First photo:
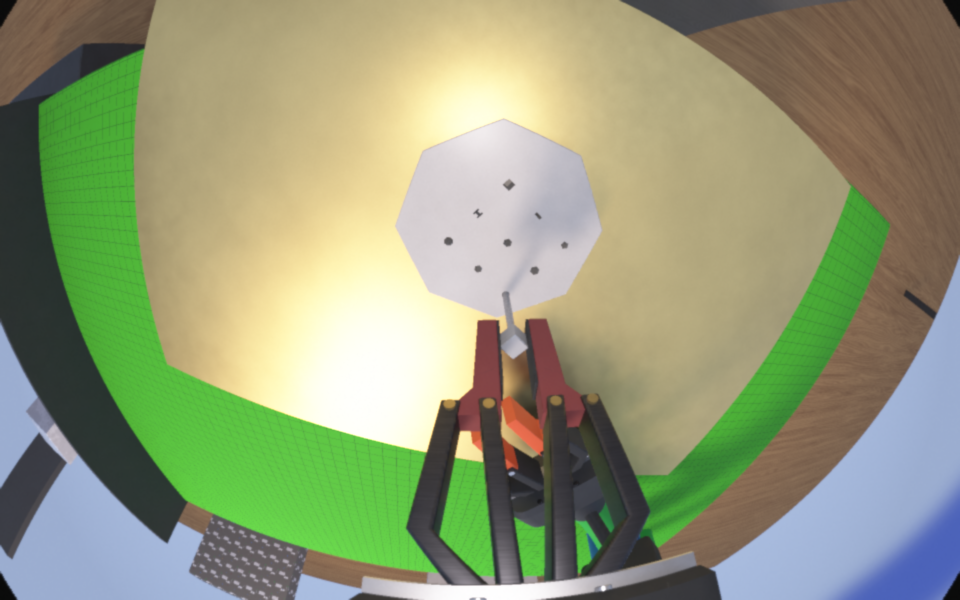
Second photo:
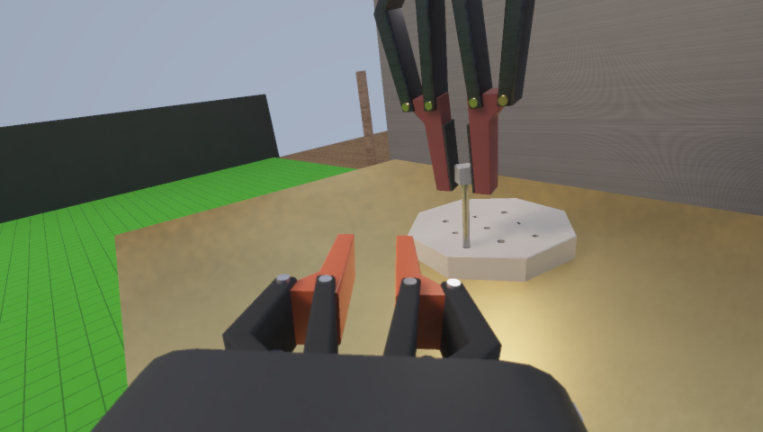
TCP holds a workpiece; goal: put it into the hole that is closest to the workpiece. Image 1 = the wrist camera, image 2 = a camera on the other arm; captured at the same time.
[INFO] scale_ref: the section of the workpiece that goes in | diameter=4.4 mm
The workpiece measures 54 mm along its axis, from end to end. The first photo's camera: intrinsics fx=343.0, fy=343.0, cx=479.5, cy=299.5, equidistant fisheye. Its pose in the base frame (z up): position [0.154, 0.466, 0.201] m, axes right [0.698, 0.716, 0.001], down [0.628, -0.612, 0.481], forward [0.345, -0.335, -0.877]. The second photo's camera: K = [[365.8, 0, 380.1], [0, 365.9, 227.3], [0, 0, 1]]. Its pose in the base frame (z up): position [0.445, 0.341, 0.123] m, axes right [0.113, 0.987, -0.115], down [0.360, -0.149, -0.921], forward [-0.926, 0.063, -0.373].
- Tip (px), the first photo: [505, 295]
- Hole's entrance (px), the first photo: [505, 294]
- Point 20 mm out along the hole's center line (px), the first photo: [508, 311]
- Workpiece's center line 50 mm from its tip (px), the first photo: [513, 343]
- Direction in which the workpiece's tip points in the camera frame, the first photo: [-0.01, -0.48, 0.88]
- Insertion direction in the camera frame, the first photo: [0.00, -0.48, 0.88]
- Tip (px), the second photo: [466, 246]
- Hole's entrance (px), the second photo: [466, 246]
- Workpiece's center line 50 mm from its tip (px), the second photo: [465, 171]
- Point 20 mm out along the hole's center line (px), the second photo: [465, 218]
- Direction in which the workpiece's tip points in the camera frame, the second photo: [0.11, 0.92, 0.38]
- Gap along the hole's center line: 0.2 mm
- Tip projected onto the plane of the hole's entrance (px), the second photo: [466, 246]
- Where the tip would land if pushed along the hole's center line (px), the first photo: [505, 294]
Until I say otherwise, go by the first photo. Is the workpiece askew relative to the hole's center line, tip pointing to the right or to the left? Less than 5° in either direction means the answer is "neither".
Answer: neither
